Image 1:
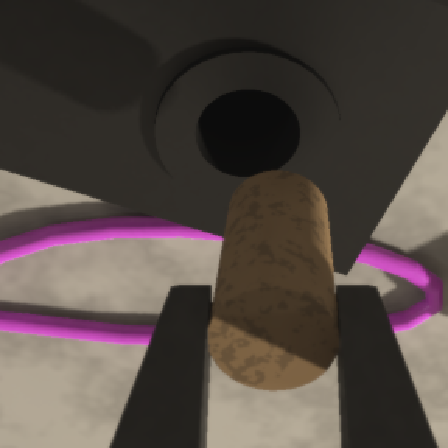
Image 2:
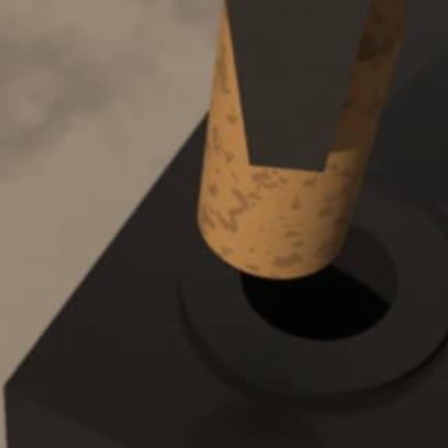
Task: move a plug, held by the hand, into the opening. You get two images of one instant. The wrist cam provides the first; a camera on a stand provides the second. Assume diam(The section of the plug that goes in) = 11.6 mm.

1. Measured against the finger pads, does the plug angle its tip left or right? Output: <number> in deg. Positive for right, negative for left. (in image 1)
+1
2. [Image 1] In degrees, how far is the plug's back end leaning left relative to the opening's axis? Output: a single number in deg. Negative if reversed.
+3
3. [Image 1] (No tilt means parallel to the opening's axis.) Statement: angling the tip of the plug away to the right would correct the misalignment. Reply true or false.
false
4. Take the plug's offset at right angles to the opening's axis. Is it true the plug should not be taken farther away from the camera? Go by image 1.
Yes
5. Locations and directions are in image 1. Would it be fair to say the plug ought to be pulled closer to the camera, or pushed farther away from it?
pulled
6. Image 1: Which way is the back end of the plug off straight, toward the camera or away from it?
Toward the camera, by 5°.
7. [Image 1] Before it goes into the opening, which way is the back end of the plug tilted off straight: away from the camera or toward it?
The back end is tilted 5° toward the camera.
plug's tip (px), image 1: (278, 213)
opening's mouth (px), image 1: (248, 134)
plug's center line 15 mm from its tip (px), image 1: (275, 295)
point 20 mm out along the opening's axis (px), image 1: (251, 247)
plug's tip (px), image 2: (271, 221)
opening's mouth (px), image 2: (318, 277)
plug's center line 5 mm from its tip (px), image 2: (281, 174)
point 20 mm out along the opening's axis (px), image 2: (333, 100)
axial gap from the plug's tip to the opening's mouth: 9.8 mm
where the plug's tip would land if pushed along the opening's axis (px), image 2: (266, 304)
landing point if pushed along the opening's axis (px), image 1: (274, 161)
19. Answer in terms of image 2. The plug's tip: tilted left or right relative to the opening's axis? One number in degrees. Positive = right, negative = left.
-5
